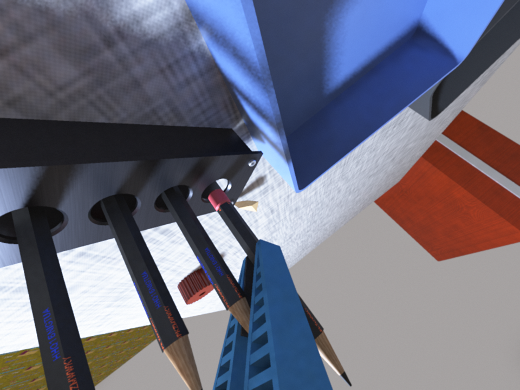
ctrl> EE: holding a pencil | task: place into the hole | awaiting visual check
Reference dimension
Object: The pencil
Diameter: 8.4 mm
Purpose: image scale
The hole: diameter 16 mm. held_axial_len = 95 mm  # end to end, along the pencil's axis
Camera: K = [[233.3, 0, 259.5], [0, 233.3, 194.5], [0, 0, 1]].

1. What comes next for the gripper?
It's lined up and straight, so push it straight in.
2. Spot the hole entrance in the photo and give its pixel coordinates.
(216, 191)
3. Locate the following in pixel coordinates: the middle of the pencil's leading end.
(214, 193)
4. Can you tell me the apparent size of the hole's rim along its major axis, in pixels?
31 px
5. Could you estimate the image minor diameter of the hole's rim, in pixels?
16 px
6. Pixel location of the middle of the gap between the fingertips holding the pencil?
(260, 253)
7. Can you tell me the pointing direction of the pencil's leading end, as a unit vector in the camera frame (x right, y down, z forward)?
[-0.58, -0.71, 0.40]
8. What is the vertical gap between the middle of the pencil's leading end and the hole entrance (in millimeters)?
1 mm
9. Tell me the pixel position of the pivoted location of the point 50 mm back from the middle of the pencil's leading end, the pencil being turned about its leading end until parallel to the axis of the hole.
(273, 276)
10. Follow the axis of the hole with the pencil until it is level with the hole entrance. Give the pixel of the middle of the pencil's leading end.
(213, 191)
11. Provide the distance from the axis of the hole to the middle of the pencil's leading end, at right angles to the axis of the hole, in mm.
2 mm
